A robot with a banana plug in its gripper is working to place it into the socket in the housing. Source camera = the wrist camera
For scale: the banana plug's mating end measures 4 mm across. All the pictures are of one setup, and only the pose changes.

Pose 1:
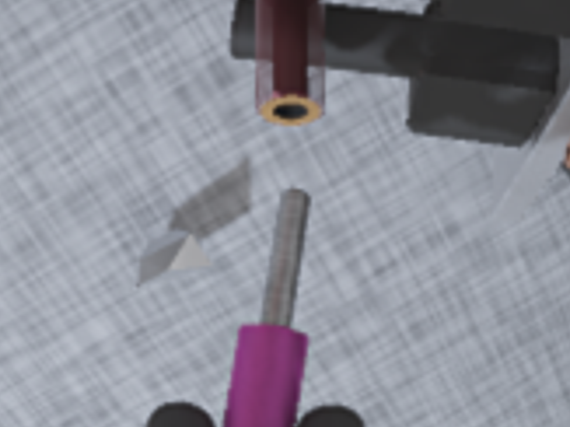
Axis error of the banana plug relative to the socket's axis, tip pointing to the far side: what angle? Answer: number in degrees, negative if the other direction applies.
-2

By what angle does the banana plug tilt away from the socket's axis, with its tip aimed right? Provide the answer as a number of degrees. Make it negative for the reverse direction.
8

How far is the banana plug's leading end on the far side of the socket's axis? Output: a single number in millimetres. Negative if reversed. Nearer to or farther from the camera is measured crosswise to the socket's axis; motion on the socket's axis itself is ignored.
2

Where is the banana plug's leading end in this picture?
[296, 192]

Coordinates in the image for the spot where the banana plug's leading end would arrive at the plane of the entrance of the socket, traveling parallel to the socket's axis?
[296, 117]

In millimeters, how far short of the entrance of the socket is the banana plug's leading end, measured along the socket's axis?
11 mm

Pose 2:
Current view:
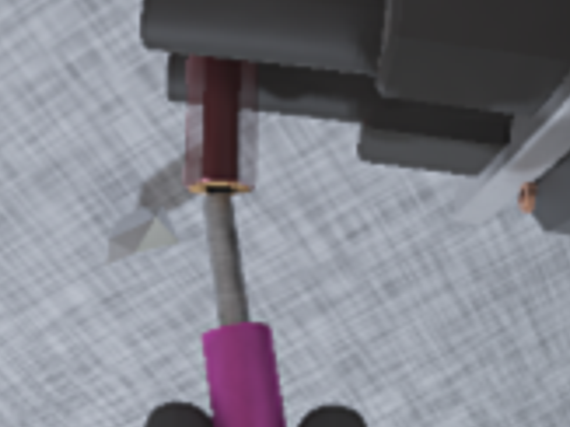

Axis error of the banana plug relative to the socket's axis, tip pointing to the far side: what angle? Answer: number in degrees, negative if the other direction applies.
11

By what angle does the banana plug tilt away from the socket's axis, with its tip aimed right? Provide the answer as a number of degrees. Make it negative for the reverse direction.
-9

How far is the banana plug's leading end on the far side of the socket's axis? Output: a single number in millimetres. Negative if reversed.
1

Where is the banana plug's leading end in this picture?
[216, 194]

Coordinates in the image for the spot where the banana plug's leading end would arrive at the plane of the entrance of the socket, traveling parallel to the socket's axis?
[216, 191]

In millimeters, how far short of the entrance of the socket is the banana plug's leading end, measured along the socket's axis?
0 mm

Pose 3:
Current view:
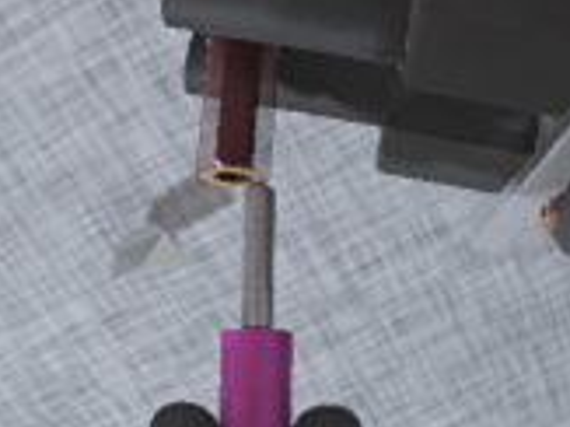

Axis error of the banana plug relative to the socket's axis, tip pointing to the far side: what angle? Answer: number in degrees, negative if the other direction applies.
0

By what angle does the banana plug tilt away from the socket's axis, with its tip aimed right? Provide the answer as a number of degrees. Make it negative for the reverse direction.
-3

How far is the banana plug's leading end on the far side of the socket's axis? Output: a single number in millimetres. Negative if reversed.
2

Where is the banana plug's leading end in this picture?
[259, 186]

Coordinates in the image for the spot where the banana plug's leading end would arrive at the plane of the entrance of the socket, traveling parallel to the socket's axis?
[259, 184]

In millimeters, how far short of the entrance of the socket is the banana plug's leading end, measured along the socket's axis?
0 mm

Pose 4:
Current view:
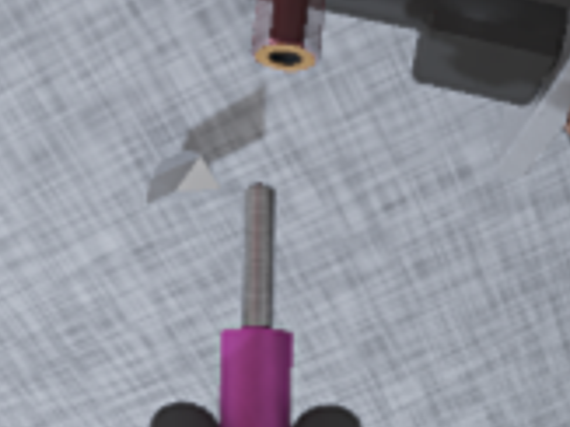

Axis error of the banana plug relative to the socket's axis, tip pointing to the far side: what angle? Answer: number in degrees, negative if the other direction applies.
0

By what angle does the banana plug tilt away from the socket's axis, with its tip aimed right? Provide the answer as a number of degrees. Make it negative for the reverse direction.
-5

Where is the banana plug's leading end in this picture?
[259, 186]

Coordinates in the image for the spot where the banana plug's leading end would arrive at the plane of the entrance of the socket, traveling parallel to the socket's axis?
[274, 56]

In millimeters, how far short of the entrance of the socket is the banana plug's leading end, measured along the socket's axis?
18 mm

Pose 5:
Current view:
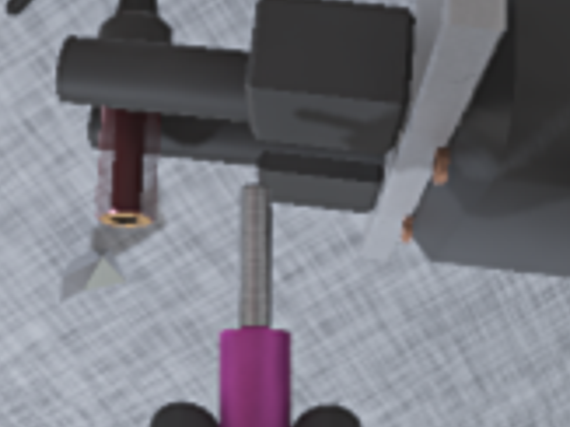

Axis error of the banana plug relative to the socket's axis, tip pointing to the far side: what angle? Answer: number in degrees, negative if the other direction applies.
0

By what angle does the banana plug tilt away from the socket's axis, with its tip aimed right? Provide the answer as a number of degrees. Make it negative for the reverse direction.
-1

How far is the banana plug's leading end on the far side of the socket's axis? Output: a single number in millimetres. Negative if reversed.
-23

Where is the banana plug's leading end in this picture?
[255, 186]

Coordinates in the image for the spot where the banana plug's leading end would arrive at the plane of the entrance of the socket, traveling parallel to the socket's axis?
[255, 177]

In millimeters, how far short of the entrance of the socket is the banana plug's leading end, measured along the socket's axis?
1 mm
